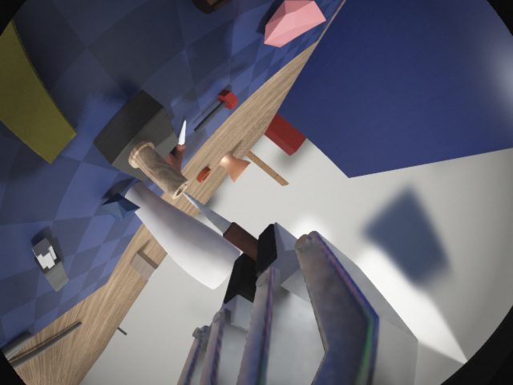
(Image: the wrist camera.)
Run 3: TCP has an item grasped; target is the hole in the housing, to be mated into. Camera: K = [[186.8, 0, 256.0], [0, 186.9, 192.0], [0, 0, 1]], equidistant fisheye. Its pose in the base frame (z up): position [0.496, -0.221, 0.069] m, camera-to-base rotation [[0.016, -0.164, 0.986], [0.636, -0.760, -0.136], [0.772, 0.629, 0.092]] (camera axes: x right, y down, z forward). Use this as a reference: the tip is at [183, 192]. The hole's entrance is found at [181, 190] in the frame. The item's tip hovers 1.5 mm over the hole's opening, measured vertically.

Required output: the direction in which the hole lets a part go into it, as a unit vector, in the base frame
[0.00, 0.00, -1.00]
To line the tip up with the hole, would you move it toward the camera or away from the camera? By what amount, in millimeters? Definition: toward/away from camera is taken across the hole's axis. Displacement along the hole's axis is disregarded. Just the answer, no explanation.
0 mm
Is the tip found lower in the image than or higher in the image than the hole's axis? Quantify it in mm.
0 mm
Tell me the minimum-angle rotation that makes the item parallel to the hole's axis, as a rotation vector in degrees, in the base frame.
[0, 0, 0]
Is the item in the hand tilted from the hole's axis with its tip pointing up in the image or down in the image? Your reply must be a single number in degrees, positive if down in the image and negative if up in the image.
0
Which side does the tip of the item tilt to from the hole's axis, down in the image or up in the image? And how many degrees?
0 degrees
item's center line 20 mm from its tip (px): [216, 219]
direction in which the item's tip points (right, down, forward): [-0.77, -0.63, -0.09]
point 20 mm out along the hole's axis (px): [214, 217]
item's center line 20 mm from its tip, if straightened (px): [216, 219]
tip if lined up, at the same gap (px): [183, 192]
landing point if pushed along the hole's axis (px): [181, 190]
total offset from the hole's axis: 0 mm
